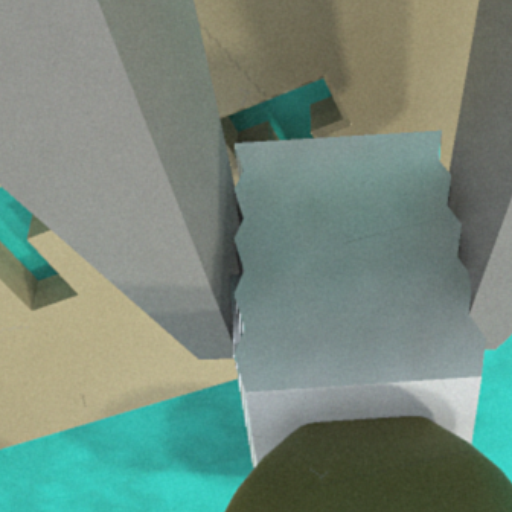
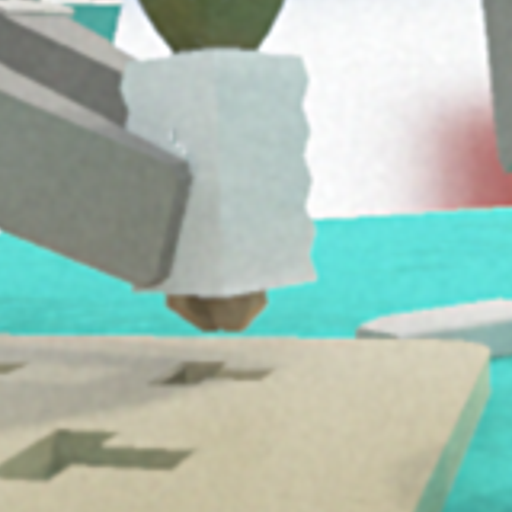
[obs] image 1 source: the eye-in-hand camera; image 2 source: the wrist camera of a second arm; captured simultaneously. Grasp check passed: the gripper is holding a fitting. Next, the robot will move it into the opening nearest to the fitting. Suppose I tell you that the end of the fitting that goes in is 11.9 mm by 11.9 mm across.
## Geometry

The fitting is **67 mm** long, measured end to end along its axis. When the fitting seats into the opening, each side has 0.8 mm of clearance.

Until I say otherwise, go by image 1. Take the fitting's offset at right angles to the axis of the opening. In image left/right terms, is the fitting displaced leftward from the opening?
No

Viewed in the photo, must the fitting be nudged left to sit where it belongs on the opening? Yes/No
Yes

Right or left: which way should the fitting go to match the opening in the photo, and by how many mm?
Left, 4.8 mm

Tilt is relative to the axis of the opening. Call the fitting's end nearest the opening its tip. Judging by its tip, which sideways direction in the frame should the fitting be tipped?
Right

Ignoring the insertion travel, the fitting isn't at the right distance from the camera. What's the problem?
It's too close to the camera.

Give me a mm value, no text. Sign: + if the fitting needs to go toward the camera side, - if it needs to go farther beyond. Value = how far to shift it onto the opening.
-1.8

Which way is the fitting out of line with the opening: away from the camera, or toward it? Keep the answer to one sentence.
It is out of line toward the camera.

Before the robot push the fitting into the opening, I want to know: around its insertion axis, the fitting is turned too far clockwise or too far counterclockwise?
Too far clockwise
